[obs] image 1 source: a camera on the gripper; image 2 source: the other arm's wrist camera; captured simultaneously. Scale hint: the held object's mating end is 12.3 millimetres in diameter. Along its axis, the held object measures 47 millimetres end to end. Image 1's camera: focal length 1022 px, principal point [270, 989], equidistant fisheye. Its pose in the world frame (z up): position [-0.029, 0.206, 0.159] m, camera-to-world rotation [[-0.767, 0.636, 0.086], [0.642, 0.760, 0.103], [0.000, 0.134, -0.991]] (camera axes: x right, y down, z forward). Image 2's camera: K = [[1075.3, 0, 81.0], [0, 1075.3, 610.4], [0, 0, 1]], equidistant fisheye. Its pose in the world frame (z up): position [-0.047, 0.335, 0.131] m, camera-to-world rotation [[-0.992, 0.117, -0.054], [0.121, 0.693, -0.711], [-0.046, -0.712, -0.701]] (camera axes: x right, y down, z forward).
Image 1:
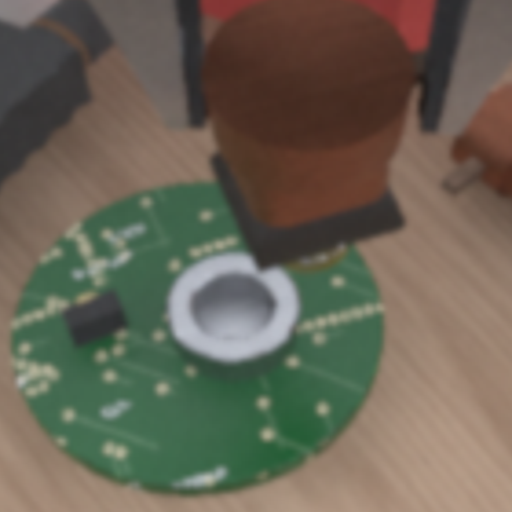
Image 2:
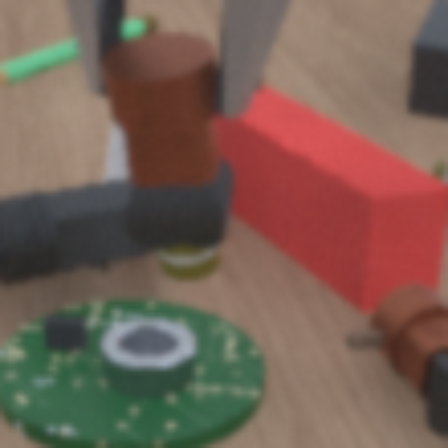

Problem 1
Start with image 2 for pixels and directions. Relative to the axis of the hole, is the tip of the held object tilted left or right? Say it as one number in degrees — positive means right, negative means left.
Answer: +7
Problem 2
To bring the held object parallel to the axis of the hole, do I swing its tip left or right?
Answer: Left
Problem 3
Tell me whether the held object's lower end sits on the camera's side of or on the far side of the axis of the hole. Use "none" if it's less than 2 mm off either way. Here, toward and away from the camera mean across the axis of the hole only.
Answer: Camera's side
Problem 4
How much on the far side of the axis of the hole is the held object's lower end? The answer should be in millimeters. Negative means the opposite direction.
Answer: -6.0
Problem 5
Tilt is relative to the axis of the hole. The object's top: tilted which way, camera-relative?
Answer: Toward the camera.
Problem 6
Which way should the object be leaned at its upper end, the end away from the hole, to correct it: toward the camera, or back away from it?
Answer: Back away from it
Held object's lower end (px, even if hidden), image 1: [306, 234]
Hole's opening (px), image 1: [233, 303]
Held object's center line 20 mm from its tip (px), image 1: [307, 176]
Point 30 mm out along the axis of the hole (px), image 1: [225, 195]
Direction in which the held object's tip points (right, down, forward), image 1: [0.03, -0.34, 0.94]
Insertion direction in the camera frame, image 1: [0.00, -0.13, 0.99]
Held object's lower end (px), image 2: [190, 264]
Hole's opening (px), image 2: [148, 341]
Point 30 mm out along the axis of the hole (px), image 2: [146, 213]
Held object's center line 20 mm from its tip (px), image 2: [177, 180]
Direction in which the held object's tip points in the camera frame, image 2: [0.19, 0.57, 0.80]
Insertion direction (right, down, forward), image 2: [0.05, 0.71, 0.70]
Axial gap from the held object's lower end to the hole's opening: 21.6 mm
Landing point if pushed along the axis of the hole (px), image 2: [189, 355]
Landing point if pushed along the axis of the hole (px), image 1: [301, 309]
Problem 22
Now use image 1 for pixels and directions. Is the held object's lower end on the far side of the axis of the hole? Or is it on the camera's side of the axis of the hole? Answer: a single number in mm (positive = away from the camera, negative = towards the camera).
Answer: -1.1
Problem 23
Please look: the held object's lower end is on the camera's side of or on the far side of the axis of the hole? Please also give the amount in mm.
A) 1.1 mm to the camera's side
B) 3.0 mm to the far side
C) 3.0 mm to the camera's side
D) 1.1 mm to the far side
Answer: A
